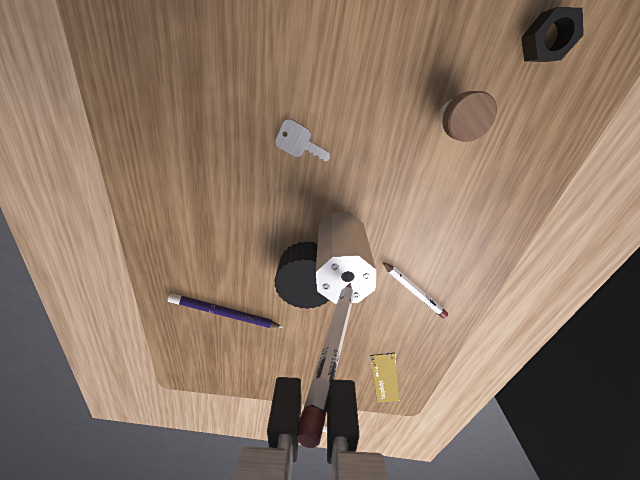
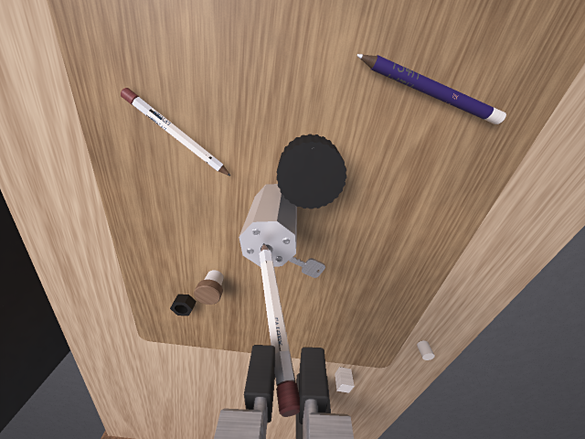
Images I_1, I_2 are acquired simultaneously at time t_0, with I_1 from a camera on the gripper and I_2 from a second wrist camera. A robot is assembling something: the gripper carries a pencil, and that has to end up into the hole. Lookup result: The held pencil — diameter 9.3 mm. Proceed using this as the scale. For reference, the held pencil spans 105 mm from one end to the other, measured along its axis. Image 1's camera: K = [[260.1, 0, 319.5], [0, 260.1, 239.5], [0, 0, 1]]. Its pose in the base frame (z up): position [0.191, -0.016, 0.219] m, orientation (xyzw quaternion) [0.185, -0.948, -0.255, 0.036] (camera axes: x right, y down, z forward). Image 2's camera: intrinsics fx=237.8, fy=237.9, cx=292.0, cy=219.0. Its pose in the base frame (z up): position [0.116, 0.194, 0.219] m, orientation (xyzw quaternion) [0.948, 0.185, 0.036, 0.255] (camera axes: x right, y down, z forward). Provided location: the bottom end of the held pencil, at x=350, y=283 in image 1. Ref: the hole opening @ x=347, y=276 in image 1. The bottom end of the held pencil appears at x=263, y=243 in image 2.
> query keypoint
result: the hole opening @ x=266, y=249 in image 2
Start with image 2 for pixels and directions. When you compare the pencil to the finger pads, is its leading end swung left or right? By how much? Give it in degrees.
13° left

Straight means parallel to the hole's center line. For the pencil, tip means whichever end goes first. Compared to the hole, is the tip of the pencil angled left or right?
Left.

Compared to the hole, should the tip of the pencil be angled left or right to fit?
Right.

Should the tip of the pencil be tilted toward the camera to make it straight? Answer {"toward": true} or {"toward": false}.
{"toward": false}

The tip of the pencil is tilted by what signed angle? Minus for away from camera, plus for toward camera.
+3°

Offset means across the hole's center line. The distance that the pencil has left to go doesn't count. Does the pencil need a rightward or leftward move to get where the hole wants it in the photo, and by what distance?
Rightward, 3.1 mm

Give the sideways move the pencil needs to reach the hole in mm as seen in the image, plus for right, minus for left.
+3.1 mm

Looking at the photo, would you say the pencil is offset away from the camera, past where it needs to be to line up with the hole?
No

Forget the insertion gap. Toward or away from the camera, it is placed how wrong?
Too much toward the camera

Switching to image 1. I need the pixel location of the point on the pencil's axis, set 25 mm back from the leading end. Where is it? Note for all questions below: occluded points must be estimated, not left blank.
x=344, y=304

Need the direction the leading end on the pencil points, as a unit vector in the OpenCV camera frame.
[0.25, -0.39, 0.89]

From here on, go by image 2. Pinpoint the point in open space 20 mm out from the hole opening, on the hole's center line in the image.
x=263, y=267

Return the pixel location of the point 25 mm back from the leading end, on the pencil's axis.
x=267, y=268

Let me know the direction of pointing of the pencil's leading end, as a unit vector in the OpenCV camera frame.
[-0.20, -0.57, 0.79]

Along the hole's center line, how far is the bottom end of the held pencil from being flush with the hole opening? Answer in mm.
0.3 mm

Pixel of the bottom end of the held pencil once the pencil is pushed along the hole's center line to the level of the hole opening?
x=263, y=243

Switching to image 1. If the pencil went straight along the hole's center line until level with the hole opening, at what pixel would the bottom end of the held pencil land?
x=350, y=283

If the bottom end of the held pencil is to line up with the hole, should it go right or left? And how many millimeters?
1.0 mm left

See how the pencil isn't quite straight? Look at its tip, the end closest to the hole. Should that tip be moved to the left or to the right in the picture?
Left

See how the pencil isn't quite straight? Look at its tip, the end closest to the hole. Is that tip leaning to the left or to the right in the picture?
Right
